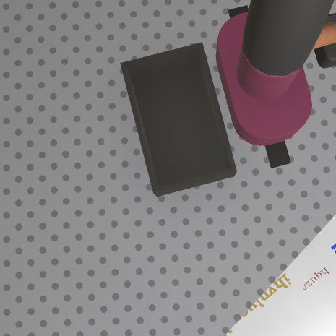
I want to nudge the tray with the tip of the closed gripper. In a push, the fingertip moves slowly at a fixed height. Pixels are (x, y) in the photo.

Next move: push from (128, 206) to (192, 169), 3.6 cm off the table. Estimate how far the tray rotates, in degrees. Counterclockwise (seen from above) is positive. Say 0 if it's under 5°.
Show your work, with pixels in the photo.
In the photo, it goes mostly right.
The center of mass is at (179, 122).
The push's line passes below the center of mass.
Pushing right, below the center of mass, turns it counterclockwise.
Answer: 29
